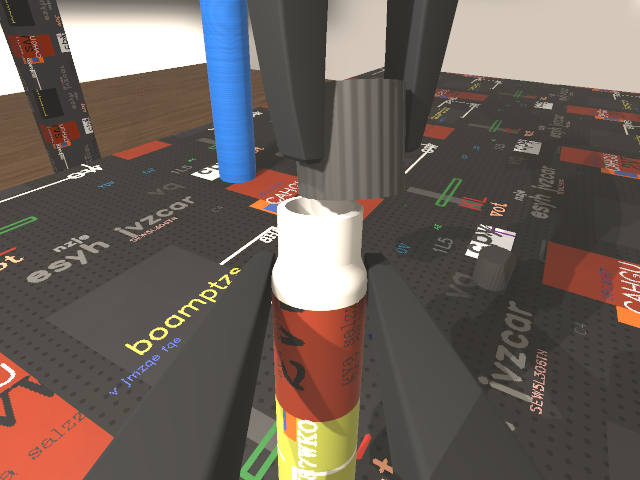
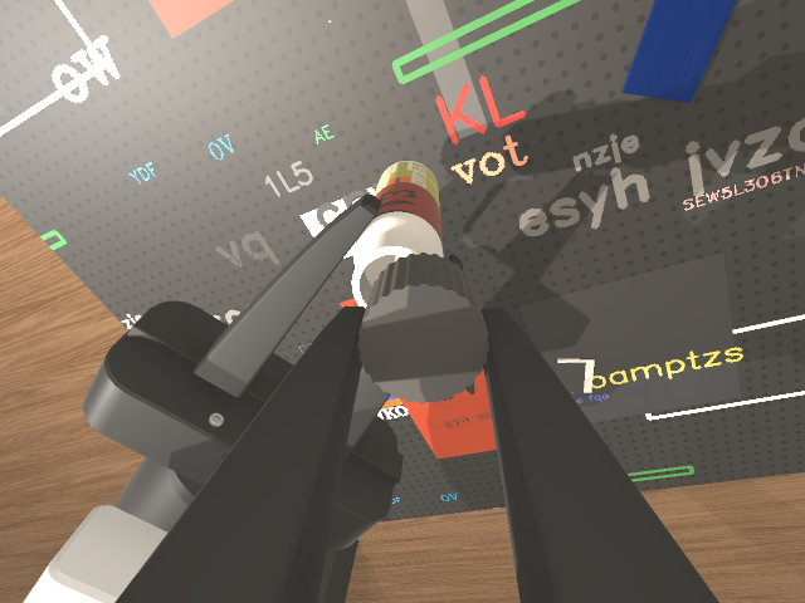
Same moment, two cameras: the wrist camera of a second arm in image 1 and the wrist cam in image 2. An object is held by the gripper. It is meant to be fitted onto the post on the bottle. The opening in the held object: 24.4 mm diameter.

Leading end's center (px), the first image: (351, 191)
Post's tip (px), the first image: (320, 205)
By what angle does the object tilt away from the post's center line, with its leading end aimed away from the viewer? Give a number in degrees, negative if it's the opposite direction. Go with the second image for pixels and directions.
7
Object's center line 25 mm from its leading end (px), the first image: (348, 95)
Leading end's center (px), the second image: (422, 304)
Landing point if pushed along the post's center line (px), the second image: (422, 298)
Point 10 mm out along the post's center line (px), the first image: (320, 169)
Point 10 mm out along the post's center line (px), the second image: (391, 303)
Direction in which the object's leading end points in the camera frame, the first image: [0.05, 0.96, 0.27]
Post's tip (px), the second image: (394, 287)
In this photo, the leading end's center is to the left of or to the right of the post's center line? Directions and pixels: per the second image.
Right
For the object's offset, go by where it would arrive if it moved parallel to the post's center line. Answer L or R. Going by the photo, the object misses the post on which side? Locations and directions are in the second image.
R
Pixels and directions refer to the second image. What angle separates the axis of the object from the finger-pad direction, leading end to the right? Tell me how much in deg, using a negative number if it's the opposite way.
-1
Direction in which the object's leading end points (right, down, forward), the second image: [0.04, -0.35, 0.94]
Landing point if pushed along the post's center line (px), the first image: (350, 203)
